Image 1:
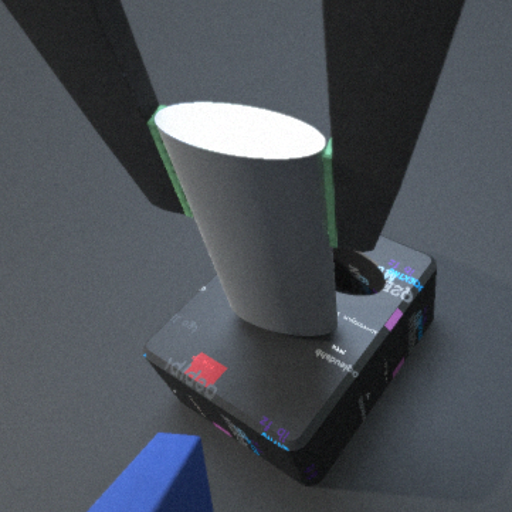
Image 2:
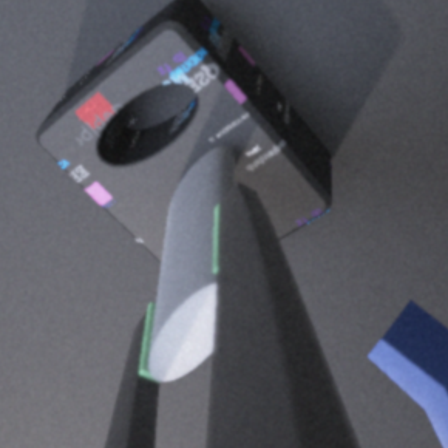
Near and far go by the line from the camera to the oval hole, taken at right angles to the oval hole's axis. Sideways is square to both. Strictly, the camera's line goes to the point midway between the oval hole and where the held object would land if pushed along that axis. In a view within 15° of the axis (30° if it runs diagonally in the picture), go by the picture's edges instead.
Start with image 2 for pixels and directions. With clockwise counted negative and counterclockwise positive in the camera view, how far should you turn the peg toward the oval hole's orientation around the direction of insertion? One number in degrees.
-19°
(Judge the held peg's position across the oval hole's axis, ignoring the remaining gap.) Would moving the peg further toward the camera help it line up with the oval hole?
Yes
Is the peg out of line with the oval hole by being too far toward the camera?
No
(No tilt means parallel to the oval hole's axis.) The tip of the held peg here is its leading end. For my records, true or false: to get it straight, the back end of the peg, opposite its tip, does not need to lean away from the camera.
False
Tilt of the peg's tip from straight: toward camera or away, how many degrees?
Away, 5°
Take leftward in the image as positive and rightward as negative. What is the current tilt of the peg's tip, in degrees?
5°
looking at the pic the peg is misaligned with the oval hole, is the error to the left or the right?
to the right
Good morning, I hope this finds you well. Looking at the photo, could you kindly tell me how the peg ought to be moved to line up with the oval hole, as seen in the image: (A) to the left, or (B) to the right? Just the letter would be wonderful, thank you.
A
